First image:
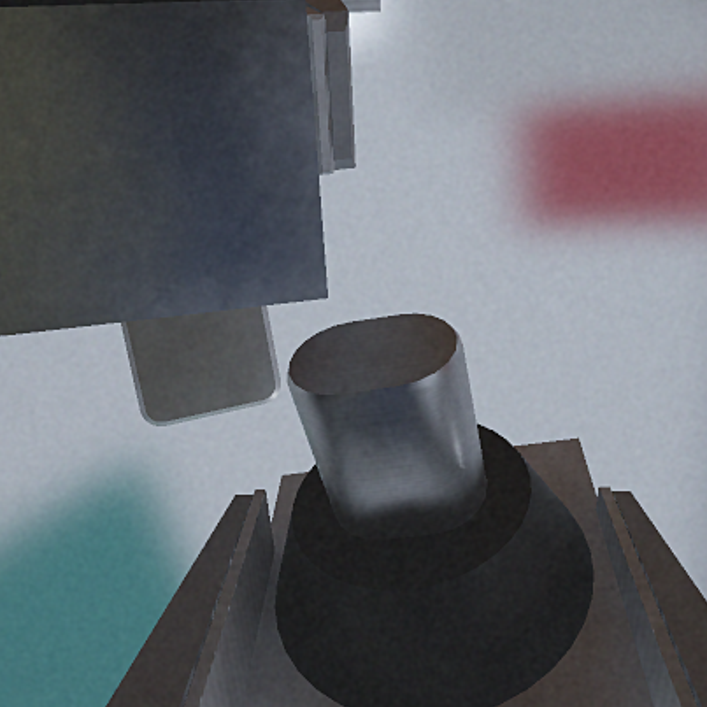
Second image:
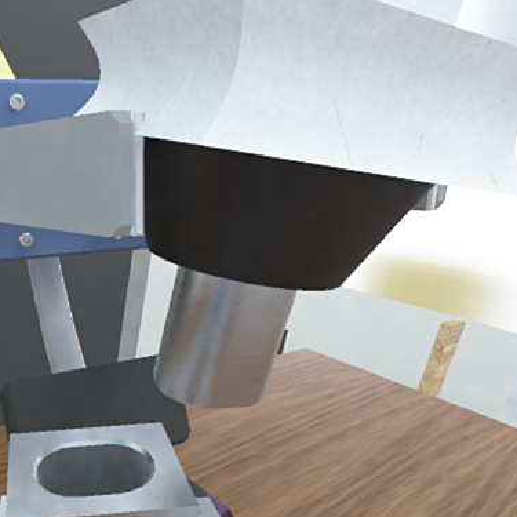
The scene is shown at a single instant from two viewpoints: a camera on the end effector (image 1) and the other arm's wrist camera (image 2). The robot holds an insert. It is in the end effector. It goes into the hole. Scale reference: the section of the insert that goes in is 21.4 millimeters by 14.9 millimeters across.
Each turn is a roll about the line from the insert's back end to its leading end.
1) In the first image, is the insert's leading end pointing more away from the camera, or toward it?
toward
